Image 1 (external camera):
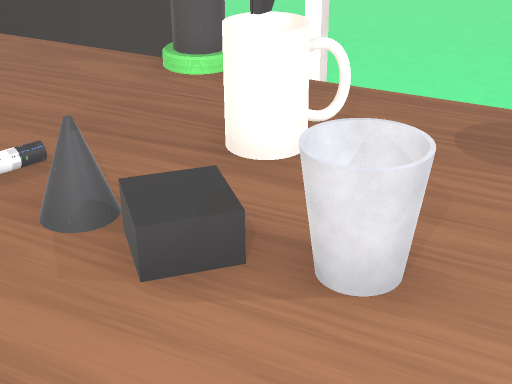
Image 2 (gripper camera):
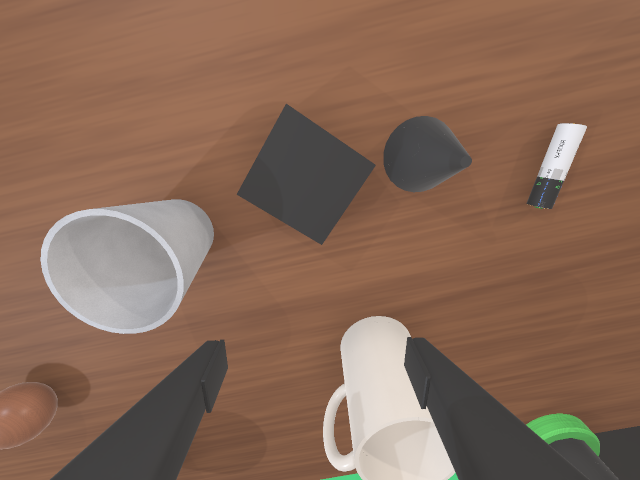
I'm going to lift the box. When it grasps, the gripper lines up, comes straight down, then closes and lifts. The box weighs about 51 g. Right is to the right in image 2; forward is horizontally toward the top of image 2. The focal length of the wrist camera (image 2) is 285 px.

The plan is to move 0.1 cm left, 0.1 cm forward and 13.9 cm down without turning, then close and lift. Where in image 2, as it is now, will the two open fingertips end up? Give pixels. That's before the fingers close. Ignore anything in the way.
(273, 235) and (354, 235)

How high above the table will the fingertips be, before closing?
1.7 cm

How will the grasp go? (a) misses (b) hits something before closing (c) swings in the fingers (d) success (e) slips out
e
